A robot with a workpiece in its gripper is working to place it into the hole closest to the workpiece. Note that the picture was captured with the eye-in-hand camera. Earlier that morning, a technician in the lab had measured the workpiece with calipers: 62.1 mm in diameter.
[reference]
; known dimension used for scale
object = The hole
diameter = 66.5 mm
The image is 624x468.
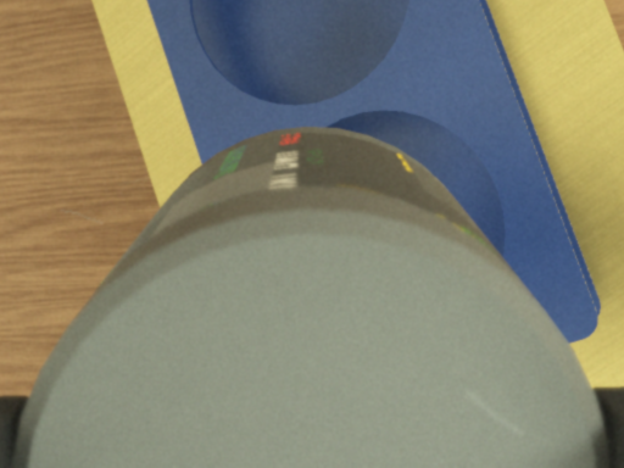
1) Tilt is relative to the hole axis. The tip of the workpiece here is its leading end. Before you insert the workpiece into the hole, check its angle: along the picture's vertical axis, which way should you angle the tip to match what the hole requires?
Down
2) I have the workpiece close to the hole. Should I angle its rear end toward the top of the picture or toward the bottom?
Top
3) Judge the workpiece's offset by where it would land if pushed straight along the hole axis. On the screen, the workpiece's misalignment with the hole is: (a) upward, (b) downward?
(b) downward
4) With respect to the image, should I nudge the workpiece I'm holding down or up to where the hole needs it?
up
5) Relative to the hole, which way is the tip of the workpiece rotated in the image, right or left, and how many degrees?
Left, 19.1 degrees
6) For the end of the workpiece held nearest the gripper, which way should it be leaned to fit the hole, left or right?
left
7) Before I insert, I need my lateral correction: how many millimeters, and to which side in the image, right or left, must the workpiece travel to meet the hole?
10 mm, left
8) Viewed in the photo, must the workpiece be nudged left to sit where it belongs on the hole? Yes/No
Yes
